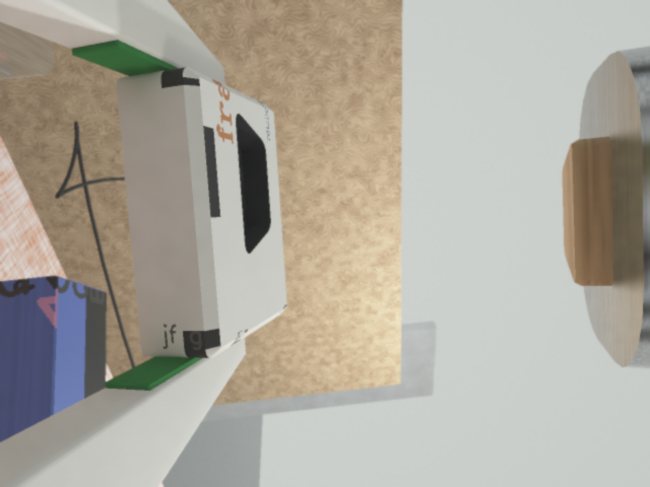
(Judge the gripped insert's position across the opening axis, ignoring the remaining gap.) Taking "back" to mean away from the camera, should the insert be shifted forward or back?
forward

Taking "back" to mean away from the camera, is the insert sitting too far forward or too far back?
too far back

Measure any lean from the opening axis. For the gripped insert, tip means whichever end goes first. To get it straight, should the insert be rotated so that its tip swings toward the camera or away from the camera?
Toward the camera

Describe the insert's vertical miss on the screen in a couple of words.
Too far down

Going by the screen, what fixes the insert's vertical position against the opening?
Bring it higher
